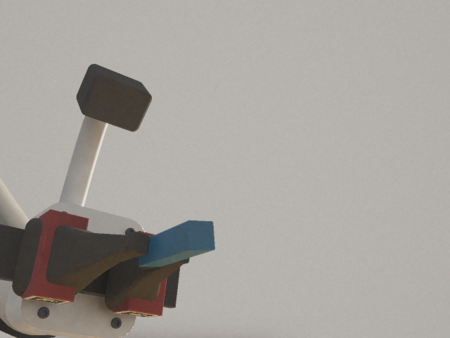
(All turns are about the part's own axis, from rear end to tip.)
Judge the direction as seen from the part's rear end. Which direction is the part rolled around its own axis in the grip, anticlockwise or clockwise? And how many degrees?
clockwise, 10°

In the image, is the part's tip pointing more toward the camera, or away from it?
toward
